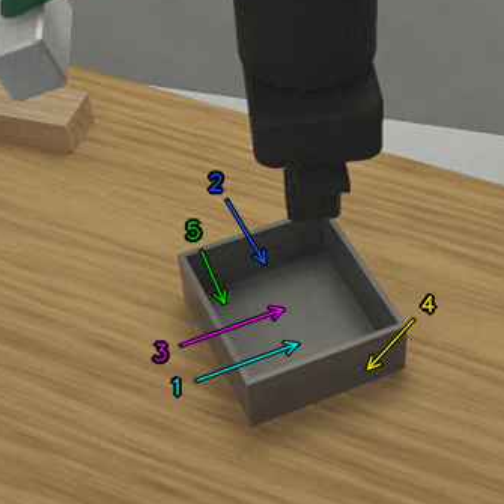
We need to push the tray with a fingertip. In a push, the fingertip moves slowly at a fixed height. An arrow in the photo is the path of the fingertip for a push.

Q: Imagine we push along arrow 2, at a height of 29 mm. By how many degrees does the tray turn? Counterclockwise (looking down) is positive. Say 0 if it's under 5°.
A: 0
